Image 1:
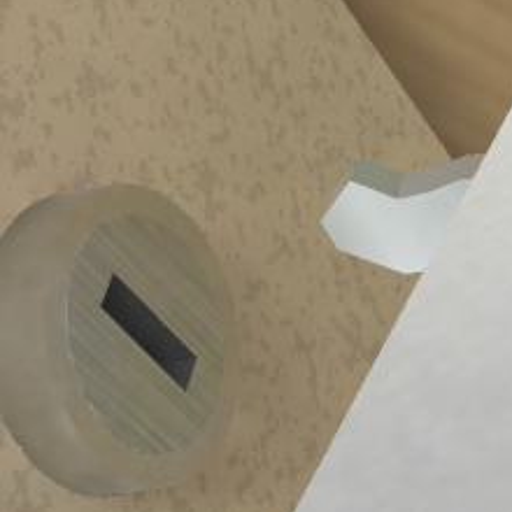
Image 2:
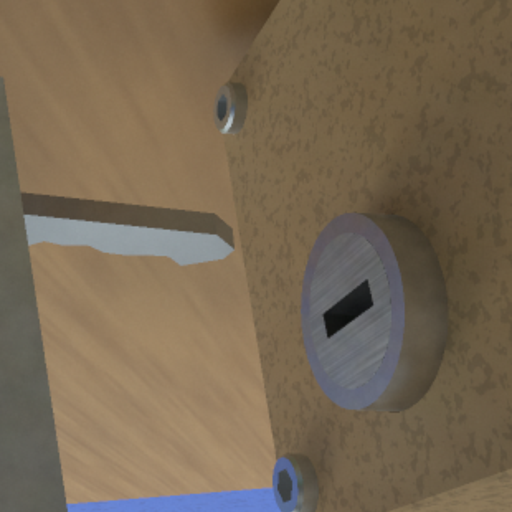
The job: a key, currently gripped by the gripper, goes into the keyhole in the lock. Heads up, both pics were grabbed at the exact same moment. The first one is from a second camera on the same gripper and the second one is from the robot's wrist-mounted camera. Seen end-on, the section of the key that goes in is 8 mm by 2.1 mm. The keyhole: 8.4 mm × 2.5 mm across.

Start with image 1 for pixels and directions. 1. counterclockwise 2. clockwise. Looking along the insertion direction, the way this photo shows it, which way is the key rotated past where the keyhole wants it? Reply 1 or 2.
2
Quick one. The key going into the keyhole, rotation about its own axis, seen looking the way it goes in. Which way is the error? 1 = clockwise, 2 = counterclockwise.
1
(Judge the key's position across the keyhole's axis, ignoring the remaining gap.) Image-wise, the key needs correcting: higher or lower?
Lower
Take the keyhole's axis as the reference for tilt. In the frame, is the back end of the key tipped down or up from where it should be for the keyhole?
down
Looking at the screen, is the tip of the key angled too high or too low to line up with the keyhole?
Too high
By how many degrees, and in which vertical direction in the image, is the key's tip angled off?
2° up
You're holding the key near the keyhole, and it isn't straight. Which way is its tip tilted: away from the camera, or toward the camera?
toward
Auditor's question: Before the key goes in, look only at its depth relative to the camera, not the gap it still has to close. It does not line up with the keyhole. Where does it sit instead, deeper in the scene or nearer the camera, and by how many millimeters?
Deeper in the scene, 4 mm
